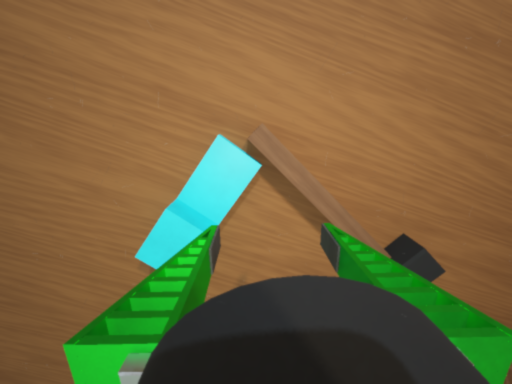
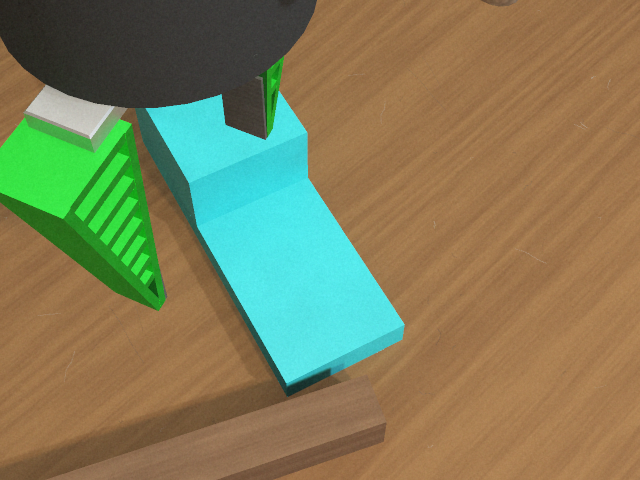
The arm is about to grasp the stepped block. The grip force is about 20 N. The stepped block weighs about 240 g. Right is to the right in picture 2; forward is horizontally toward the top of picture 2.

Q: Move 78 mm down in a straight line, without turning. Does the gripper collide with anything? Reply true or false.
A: false
